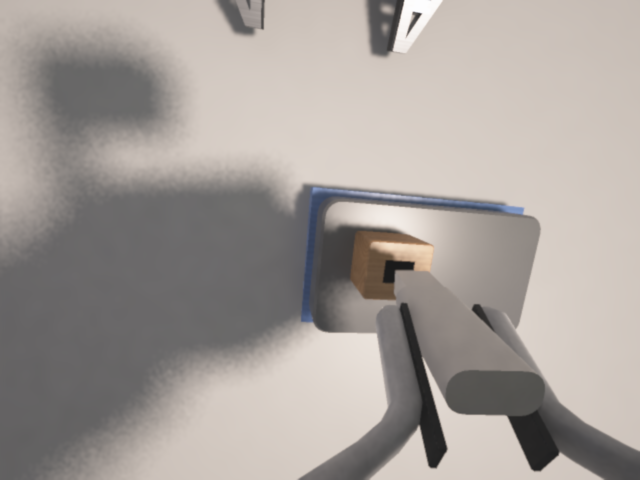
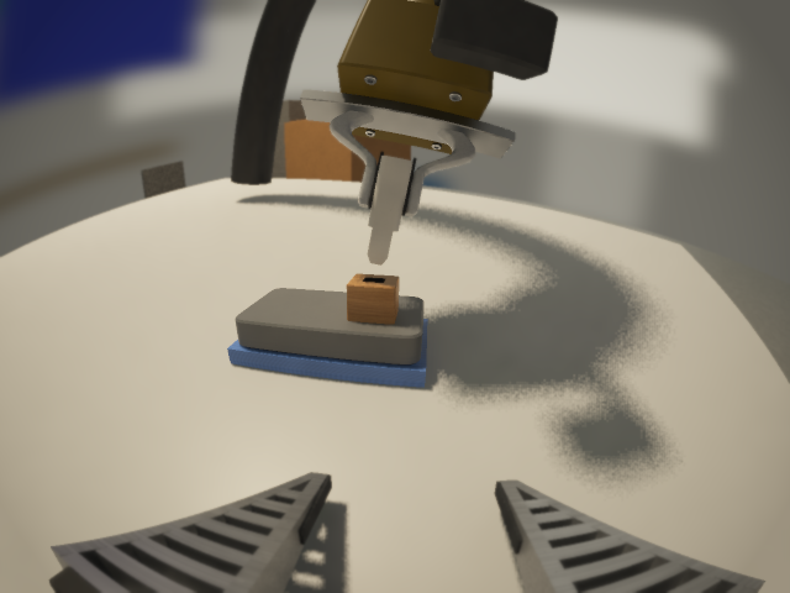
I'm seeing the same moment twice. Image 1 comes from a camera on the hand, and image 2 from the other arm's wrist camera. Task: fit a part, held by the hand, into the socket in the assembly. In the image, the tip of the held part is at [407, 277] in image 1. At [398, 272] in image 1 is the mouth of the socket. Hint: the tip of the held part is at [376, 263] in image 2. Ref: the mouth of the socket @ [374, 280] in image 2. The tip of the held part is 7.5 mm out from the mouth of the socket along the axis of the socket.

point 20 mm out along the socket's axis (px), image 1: [433, 299]
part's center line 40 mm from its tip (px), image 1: [481, 376]
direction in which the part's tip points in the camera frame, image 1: [0.02, -0.21, 0.98]
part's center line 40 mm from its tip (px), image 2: [395, 166]
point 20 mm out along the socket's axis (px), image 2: [375, 232]
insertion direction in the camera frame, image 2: [-0.03, 0.94, 0.33]
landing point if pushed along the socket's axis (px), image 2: [375, 280]
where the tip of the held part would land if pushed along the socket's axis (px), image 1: [396, 268]

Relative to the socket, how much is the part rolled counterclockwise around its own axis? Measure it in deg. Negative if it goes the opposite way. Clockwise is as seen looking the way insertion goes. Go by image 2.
5

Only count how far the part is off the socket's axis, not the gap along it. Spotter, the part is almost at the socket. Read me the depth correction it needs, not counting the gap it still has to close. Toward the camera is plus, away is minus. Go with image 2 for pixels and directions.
-1.1 mm

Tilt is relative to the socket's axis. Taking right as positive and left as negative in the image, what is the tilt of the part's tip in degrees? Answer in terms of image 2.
-10°

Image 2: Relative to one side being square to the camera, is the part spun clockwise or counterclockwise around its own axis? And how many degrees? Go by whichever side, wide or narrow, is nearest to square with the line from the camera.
Can't tell exactly from this view: probably between 17° clockwise and 12° counterclockwise. I'd look again from closer, or from another side.

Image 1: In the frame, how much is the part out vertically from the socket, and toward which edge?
1.1 mm, toward the top edge
